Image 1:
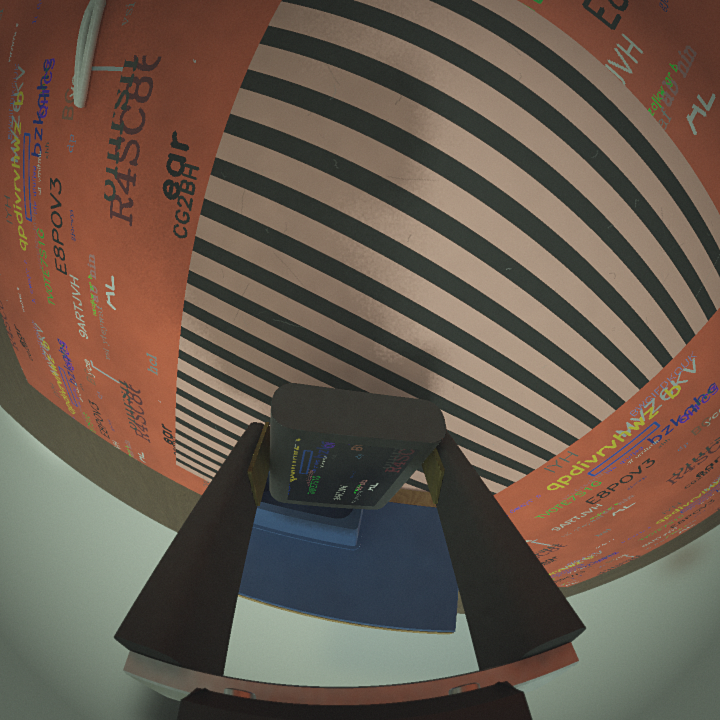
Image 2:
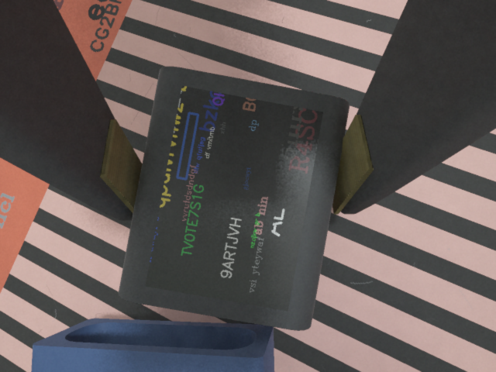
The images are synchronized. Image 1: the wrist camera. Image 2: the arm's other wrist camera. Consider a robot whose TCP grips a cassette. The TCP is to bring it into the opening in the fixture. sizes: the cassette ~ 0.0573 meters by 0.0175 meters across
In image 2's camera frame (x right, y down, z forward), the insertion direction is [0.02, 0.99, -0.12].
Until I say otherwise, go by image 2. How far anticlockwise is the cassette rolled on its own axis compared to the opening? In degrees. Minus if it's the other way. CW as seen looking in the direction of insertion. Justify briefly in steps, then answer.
Across its leading end, its midline runs from (122, 289) to (309, 321)
Matched to the opening, that would run from (131, 283) to (311, 329)
So it's rolled about 12° anticlockwise
Answer: 12
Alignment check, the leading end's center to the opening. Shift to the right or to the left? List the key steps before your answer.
Leading end at (216, 305), opening at (160, 334)
Gap along the axis ≈ 8.7 mm
Pushed straight in, it lands at (216, 335)
Its miss has a component of 55.9 px to the right
Scale that way ≈ 3.38 px/mm
Offset = 55.9 / 3.38 = 16.5 mm
Answer: left
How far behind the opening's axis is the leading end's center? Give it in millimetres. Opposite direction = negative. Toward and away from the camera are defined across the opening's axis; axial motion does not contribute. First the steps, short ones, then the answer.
Image 2: leading end at (216, 305), opening at (160, 334)
Image 1: leading end at (330, 490), opening at (296, 493)
Let g be the gap along the axis, d the offset away from image 2's camera, and s the offset to the right in image 2
s ≈ 16.5 mm
In image 2 it looks 6.4 mm out along the axis: 0.96 g + 0.29 d - 0.02 s = 6.4
In image 1 it looks -2.2 mm out along the axis: 0.48 g + 0.87 d - 0.12 s = -2.2
Solving: g = 8.5 mm, d = -4.9 mm
Answer: -4.9
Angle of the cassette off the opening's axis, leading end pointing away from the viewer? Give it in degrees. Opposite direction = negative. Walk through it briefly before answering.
If it were straight, the cassette would be seen about 77° from end-on
It's seen about 70° from end-on
Its tail end leans 77 - 70 = 7° toward the viewer, so its leading end points away from the viewer
Answer: 7
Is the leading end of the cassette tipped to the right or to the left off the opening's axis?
left
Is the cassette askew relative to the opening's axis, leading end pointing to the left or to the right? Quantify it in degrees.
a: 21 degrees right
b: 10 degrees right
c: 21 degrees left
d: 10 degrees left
d
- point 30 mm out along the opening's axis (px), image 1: (289, 461)
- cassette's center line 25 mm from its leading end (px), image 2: (230, 223)
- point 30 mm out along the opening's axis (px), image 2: (162, 234)
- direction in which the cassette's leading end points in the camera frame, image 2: [-0.18, 0.98, -0.01]
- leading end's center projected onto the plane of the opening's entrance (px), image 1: (330, 498)
